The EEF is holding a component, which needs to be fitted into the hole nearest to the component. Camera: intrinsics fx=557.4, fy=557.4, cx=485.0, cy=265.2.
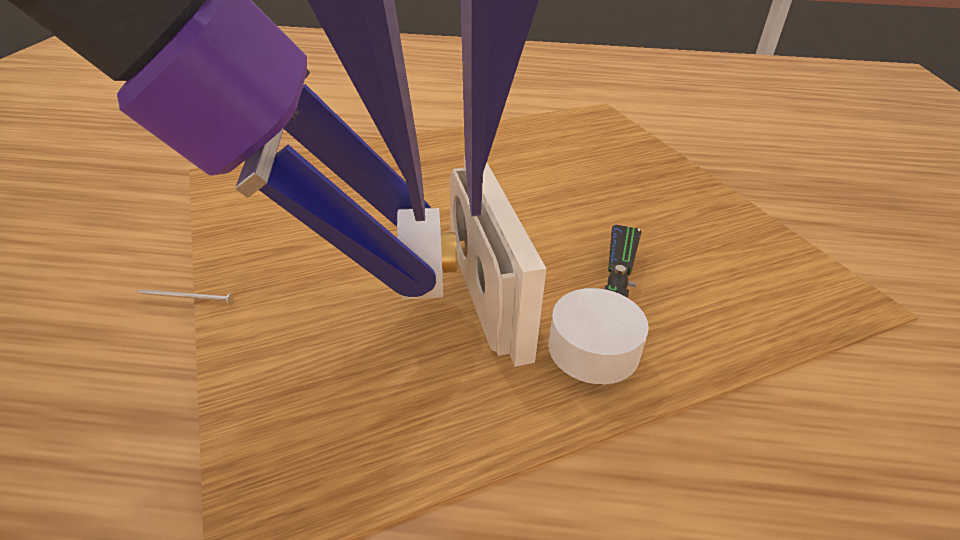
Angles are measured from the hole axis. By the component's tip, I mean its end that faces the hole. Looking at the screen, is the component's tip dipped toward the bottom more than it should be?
Yes

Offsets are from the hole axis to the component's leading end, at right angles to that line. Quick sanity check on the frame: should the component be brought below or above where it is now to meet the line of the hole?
Below

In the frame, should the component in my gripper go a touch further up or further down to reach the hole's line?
down

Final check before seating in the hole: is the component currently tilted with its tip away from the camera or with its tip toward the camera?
It is tilted with its tip 7° toward the camera.

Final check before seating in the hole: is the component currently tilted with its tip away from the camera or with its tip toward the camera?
It is tilted with its tip 7° toward the camera.
